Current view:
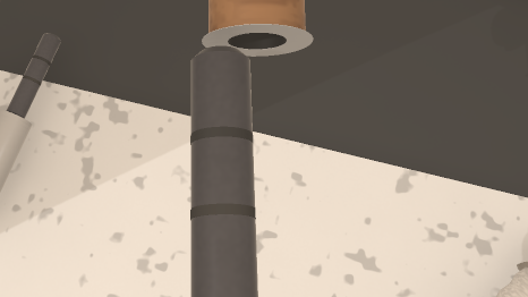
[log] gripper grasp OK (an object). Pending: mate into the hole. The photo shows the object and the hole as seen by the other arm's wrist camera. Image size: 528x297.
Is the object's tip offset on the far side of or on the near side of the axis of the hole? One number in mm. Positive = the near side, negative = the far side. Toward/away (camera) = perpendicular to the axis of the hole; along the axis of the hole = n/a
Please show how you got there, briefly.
Leading end at [220, 53], hole at [257, 41]
Gap along the axis ≈ 2.2 mm
Pushed straight in, it lands at [220, 34]
Its miss has a component of 7.6 px to the near side
Scale that way ≈ 2.67 px/mm
Offset = 7.6 / 2.67 = 2.8 mm
=> 2.8
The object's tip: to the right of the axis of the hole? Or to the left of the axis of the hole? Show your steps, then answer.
Leading end at [220, 53], hole at [257, 41]
Gap along the axis ≈ 2.2 mm
Pushed straight in, it lands at [220, 34]
Its miss has a component of 36.8 px left
Scale that way ≈ 9.11 px/mm
Offset = 36.8 / 9.11 = 4.0 mm
=> Left
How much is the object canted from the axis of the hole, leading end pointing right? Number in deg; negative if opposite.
-1
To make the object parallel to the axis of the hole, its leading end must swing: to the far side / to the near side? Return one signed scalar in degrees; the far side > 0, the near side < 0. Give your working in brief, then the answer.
If it were straight, the object would be seen about 74° from end-on
It's seen about 68° from end-on
Its rear end leans 74 - 68 = 6° to the near side, so its leading end points to the far side
=> -6
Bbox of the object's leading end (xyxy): [199, 45, 240, 61]
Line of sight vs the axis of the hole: 73 degrees
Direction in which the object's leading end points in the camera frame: [-0.01, -0.92, 0.39]
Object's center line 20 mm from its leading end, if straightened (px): [221, 247]
